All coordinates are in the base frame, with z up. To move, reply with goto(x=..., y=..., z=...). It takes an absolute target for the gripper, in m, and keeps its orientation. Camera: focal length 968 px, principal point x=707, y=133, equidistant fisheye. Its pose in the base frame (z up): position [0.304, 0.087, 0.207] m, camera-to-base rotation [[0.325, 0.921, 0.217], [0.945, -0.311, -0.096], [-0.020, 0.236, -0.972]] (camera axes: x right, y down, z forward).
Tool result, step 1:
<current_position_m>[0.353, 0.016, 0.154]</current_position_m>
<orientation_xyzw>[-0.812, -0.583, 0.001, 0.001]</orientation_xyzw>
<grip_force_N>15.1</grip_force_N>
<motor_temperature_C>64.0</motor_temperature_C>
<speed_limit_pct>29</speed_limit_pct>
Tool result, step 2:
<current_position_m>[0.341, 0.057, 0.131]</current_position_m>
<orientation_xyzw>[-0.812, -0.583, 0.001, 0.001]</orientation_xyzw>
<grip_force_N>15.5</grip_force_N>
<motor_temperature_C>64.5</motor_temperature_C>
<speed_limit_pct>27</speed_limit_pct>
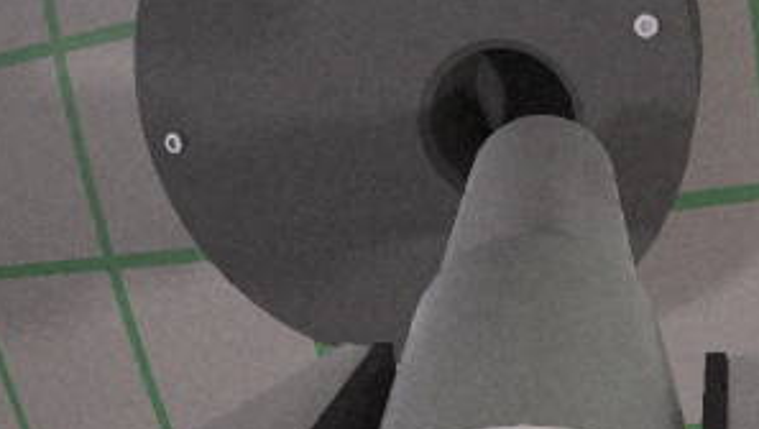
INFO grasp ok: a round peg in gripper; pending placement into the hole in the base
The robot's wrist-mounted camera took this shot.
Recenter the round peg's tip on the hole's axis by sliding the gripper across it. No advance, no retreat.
goto(x=0.332, y=0.048, z=0.131)

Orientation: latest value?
[-0.812, -0.583, 0.001, 0.001]

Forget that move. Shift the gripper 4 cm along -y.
goto(x=0.341, y=0.017, z=0.131)
